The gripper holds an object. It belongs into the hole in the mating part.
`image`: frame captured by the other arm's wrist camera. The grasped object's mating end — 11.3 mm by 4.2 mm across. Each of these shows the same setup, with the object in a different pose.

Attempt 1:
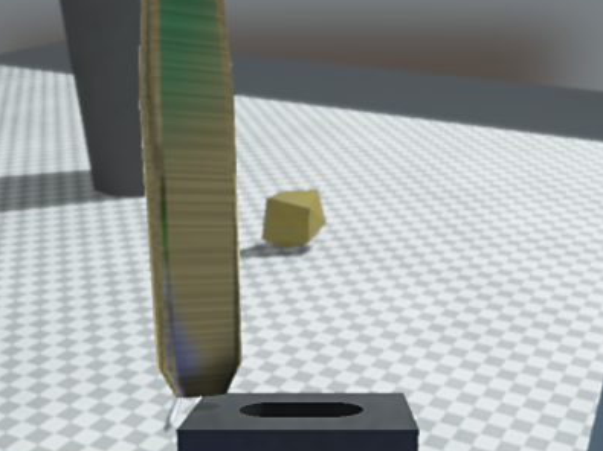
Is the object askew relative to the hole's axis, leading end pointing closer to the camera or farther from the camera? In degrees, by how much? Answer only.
0°
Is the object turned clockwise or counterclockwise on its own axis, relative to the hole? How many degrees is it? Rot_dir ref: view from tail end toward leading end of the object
28° counterclockwise
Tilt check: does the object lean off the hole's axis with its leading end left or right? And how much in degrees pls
0°
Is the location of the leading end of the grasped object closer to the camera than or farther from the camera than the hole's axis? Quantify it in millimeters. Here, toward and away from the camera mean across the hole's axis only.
3 mm farther
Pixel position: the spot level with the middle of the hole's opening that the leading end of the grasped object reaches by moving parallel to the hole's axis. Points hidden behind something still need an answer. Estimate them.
(202, 407)

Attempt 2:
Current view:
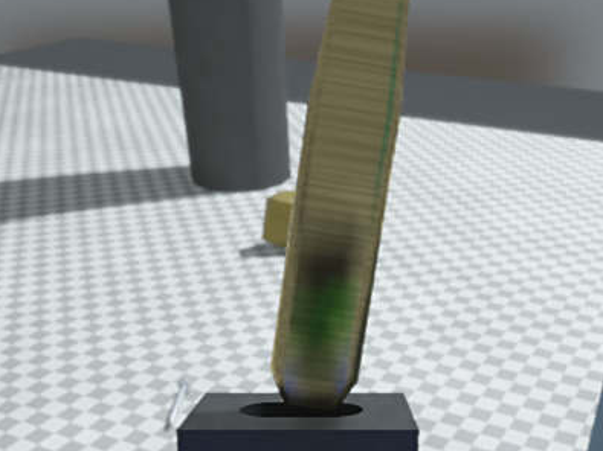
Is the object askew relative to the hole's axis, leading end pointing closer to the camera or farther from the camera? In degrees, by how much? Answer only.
7° closer
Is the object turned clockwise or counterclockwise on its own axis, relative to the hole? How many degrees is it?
0°
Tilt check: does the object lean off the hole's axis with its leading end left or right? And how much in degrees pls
9° left
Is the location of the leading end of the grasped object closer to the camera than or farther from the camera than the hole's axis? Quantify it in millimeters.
1 mm closer
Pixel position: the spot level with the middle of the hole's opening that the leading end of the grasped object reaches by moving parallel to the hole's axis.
(309, 411)

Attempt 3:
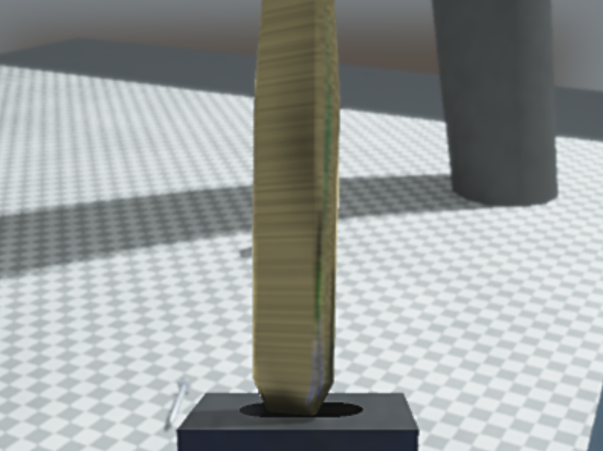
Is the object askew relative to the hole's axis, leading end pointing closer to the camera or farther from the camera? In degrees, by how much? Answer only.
6° closer
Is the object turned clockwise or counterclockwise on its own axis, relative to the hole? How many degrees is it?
30° clockwise
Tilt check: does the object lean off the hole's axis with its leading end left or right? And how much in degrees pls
2° left
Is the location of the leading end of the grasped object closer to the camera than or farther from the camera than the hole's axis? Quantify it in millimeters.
3 mm closer
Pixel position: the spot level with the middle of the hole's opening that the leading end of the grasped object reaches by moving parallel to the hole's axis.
(292, 415)

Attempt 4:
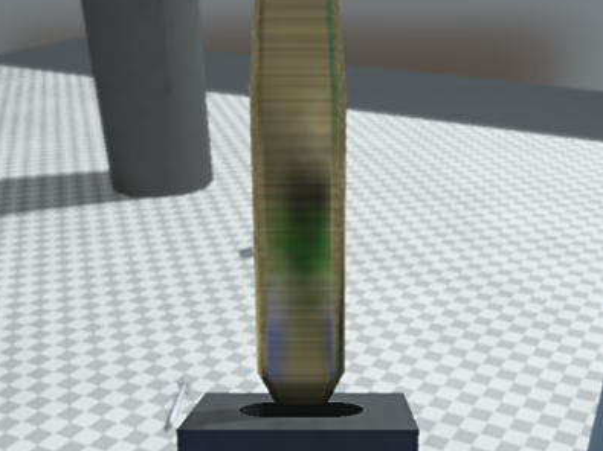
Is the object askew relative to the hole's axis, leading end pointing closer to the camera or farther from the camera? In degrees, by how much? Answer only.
0°
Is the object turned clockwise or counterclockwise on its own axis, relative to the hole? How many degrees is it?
0°
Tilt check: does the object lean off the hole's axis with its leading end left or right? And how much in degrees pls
0°
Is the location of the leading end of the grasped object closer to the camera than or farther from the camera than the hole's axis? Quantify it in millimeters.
0 mm
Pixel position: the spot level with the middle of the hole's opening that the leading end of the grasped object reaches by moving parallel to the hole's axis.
(301, 409)

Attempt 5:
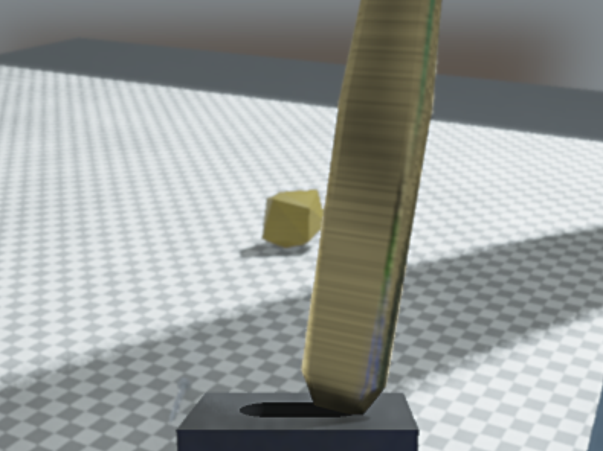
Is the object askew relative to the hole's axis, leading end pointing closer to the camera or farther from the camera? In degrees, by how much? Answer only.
1° closer
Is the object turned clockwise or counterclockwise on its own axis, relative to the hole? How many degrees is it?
25° clockwise
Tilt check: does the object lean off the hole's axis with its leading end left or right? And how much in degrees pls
8° left
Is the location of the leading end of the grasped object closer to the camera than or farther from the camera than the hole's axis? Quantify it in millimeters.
3 mm closer
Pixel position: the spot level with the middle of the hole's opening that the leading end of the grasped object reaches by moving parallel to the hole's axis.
(338, 413)

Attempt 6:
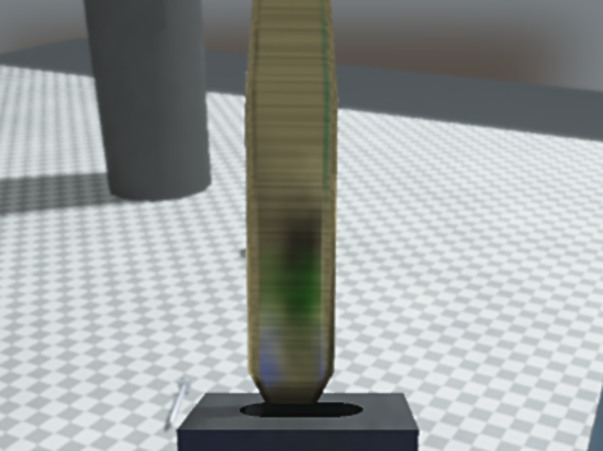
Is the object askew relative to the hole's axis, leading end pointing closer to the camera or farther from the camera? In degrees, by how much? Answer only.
4° closer
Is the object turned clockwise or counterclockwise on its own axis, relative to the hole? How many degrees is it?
0°
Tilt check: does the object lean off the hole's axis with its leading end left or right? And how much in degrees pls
1° left
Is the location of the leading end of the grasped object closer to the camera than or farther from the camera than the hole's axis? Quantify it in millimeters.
1 mm farther
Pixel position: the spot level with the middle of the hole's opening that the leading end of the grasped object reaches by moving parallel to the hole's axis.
(291, 407)

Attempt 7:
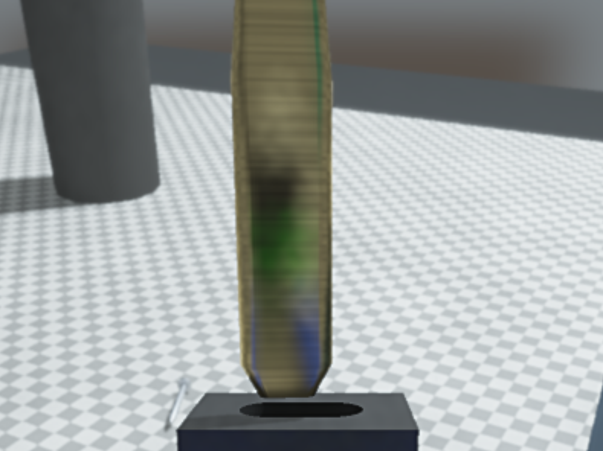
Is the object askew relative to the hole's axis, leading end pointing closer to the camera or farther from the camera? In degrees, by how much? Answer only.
0°
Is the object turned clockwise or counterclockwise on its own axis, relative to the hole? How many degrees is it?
6° counterclockwise
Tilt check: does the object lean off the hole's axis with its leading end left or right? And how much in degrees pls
0°
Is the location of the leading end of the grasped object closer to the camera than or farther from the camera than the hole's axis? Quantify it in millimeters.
3 mm closer
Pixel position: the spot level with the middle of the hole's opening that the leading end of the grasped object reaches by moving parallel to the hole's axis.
(287, 415)

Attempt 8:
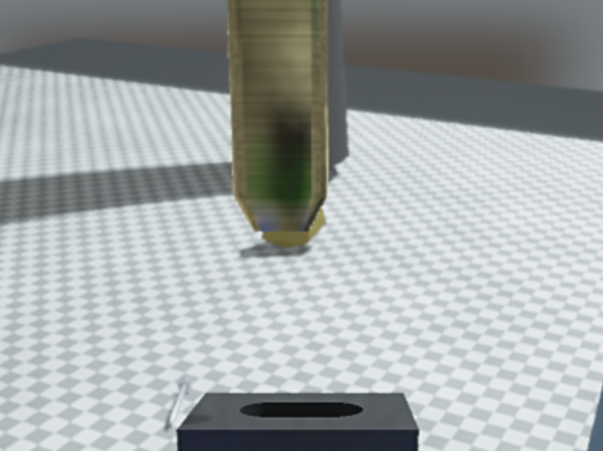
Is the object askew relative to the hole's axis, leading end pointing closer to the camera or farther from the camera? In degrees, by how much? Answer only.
0°
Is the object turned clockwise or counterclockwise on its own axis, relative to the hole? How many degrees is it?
0°
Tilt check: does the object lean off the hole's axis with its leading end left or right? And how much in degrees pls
0°
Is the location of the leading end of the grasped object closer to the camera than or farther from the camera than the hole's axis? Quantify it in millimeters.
0 mm
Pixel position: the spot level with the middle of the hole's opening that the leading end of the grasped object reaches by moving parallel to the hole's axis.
(284, 409)
